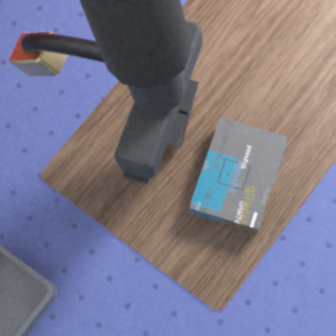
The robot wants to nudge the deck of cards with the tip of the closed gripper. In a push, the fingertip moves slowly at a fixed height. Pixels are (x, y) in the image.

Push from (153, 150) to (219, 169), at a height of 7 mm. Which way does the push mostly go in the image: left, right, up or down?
right

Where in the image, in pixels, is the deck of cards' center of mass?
(238, 174)

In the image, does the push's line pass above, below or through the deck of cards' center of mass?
Through it

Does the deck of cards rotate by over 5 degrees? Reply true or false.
false
